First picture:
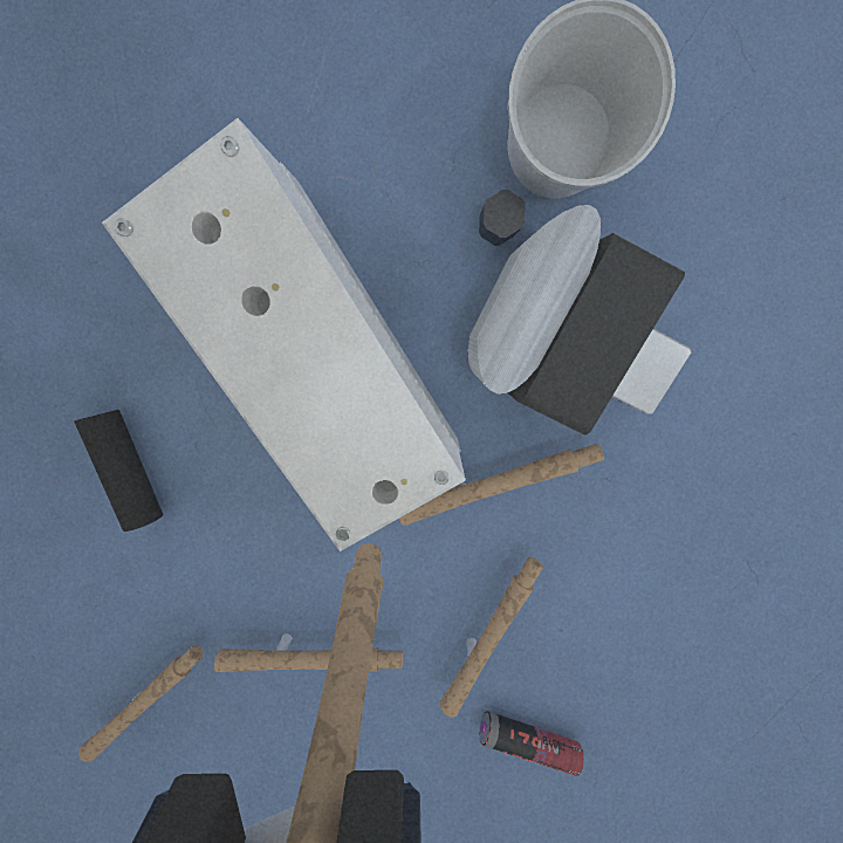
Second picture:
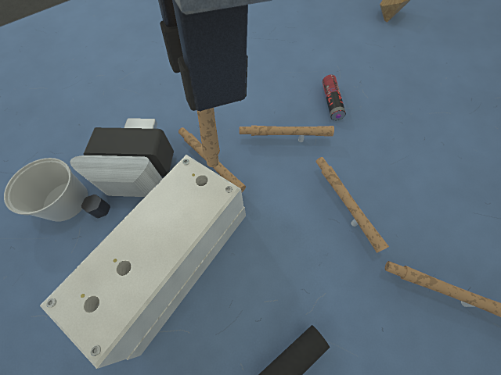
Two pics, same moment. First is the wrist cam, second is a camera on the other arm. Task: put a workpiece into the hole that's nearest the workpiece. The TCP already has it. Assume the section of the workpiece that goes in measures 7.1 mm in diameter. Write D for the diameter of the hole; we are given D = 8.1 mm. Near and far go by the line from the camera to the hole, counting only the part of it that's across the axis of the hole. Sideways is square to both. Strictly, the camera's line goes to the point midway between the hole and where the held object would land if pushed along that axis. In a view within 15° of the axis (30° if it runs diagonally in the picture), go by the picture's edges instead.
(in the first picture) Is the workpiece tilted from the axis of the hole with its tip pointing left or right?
left

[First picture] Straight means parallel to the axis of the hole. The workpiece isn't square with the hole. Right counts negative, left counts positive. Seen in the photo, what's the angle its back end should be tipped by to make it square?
3°

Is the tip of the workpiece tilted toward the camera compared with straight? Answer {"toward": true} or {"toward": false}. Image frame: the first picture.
{"toward": true}

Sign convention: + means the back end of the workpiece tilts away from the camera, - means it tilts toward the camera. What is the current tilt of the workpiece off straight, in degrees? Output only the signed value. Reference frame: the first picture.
+5

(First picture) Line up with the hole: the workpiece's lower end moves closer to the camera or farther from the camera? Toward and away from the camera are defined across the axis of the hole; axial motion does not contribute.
closer
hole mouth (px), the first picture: (384, 492)
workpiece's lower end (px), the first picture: (369, 553)
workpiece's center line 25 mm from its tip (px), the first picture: (355, 627)
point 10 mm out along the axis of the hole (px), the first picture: (381, 506)
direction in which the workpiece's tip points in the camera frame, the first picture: [-0.01, -0.32, 0.95]
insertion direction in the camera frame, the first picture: [0.02, -0.22, 0.97]
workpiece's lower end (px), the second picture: (212, 162)
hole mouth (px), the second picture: (201, 180)
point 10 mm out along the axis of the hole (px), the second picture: (198, 172)
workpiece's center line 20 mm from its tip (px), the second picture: (209, 139)
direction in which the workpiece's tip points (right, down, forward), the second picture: [-0.05, 0.51, 0.86]
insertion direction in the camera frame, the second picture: [0.03, 0.45, 0.89]
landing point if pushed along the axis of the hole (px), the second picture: (217, 177)
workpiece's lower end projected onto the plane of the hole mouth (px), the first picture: (377, 522)

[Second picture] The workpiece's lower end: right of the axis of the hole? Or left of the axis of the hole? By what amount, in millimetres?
10.2 mm right

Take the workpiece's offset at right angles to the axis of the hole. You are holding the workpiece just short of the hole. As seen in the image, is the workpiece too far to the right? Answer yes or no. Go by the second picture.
Yes
